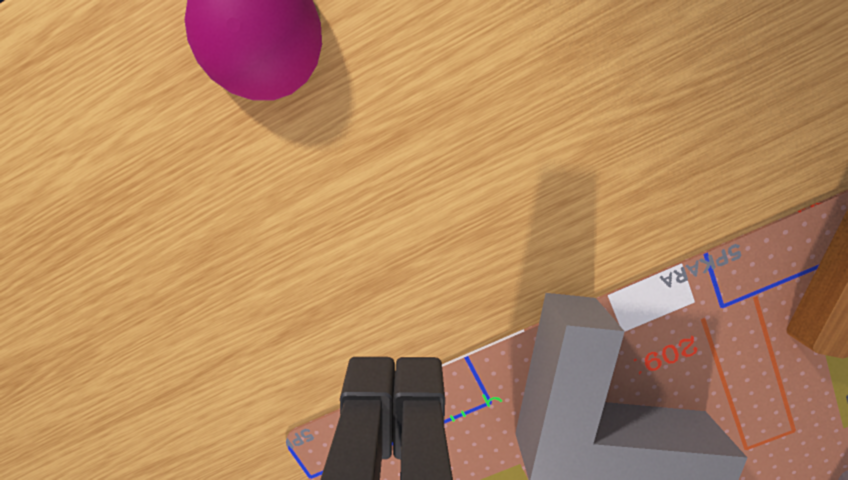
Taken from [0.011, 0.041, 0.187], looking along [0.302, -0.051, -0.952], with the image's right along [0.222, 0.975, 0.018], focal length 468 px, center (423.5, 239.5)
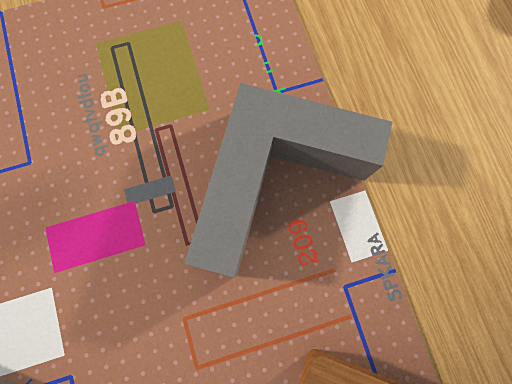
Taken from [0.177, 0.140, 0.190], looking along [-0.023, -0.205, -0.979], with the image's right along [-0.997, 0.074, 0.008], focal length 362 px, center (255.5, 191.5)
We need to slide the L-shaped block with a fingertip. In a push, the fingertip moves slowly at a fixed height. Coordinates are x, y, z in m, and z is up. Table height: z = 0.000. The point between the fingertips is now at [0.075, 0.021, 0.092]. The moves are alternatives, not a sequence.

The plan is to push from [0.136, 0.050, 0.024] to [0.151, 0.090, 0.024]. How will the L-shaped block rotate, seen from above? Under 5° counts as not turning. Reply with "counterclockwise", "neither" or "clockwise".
clockwise

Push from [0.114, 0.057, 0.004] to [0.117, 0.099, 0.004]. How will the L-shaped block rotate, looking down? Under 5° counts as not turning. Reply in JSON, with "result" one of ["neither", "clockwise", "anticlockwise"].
{"result": "clockwise"}

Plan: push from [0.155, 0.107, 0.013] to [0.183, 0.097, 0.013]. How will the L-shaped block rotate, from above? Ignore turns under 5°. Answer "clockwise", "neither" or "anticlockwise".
clockwise

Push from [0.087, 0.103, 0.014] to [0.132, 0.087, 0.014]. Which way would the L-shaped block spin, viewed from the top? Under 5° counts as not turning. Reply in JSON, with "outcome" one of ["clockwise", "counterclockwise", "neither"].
{"outcome": "counterclockwise"}
